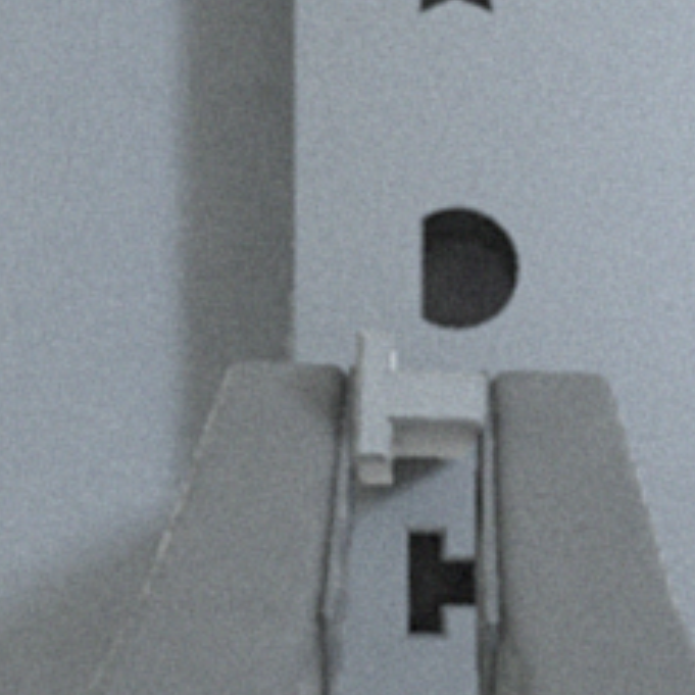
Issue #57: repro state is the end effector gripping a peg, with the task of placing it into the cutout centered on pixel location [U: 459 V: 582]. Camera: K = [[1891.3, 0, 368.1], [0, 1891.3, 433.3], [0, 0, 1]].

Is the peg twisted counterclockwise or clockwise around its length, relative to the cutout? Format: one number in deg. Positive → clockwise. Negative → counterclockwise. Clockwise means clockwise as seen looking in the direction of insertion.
+2
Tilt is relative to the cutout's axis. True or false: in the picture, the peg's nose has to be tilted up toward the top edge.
False
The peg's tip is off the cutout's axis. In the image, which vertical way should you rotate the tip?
Down
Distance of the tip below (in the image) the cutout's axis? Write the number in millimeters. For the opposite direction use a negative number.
-12.8
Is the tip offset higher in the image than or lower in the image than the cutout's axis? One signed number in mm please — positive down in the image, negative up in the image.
-12.8
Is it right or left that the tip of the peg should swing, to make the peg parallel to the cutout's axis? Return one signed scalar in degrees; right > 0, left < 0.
+1
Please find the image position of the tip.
(413, 436)
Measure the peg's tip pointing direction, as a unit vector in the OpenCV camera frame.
[0.01, 0.06, 1.00]
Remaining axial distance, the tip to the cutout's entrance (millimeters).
Can't tell exactly from nearly end-on: about 0 to 7 mm. A look from the side would help.
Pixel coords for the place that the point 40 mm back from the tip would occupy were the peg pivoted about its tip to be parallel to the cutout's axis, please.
(411, 378)
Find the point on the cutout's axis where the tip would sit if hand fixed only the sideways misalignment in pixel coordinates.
(459, 582)
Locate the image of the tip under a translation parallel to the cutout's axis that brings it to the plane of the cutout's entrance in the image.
(413, 437)
